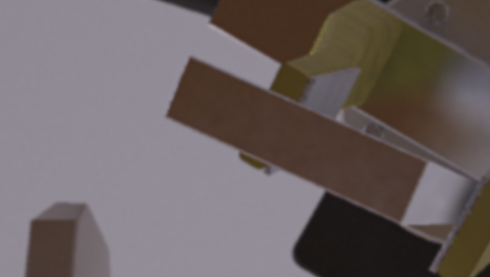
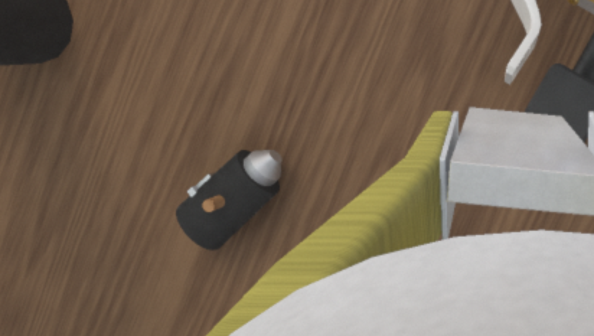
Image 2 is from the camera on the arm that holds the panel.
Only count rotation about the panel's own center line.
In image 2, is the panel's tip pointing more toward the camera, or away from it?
Away
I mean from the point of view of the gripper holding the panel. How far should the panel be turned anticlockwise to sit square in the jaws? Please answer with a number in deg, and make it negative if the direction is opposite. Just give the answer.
5.9
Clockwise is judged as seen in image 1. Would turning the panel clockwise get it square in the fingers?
Yes
